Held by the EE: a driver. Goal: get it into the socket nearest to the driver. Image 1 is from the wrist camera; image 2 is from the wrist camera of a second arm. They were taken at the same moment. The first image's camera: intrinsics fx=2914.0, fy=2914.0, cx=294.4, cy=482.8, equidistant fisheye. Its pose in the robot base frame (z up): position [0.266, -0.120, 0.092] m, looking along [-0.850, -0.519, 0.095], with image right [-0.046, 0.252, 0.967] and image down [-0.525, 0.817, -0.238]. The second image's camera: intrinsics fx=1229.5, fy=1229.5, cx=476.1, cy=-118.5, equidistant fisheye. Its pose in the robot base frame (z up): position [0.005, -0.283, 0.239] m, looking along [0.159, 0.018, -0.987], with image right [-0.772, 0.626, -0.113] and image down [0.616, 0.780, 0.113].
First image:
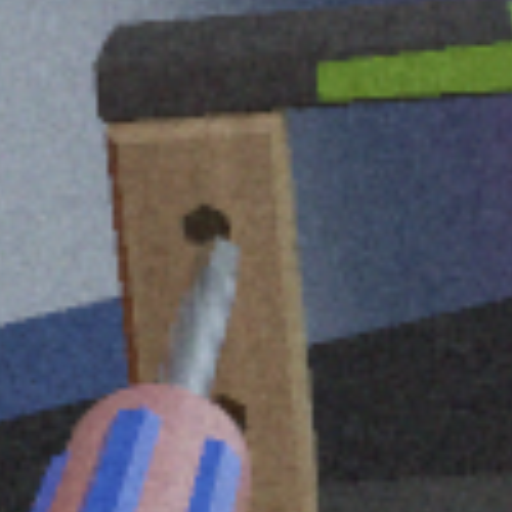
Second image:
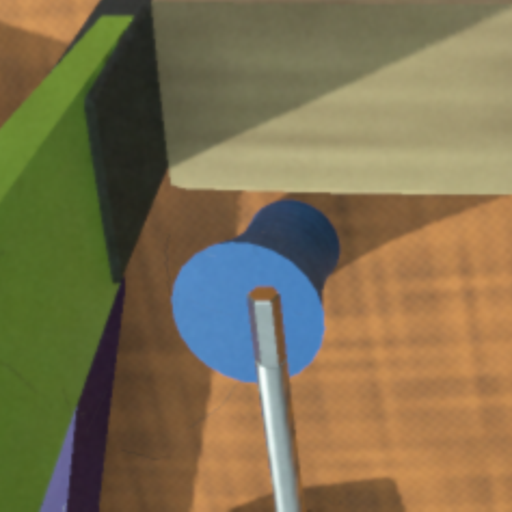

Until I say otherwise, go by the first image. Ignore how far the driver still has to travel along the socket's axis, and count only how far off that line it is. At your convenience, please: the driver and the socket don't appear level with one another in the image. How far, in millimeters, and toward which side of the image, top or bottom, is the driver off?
Toward the top, 2 mm
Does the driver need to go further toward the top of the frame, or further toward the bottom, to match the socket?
Further toward the bottom
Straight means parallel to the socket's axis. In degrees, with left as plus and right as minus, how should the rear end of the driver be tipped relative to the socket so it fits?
-2.2°
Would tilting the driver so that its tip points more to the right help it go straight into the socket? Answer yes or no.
no
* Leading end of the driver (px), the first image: (218, 259)
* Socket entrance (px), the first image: (205, 230)
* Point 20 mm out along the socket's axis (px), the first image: (196, 289)
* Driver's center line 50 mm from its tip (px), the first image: (164, 451)
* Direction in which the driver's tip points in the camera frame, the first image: [0.05, -0.32, 0.95]
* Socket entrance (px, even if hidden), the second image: (268, 162)
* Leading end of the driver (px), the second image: (263, 293)
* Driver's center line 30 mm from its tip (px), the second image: (285, 470)
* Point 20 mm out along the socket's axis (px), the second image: (280, 306)
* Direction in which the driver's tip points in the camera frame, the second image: [0.00, -0.95, -0.32]
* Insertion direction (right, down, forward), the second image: [0.00, -0.96, -0.29]
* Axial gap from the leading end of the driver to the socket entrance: 0.017 m
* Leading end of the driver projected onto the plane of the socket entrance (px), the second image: (251, 169)
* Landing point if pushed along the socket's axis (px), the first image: (224, 211)
